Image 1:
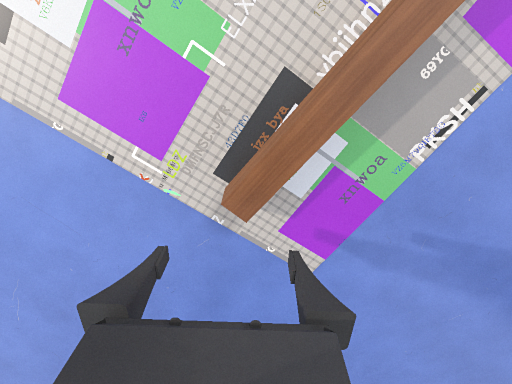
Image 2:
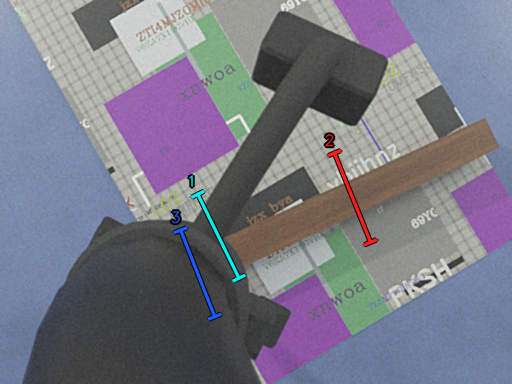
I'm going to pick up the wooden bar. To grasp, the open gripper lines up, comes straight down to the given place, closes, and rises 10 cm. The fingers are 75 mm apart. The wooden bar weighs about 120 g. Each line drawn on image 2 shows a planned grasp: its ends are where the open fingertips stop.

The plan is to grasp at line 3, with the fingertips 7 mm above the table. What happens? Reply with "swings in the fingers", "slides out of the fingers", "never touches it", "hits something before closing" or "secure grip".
never touches it
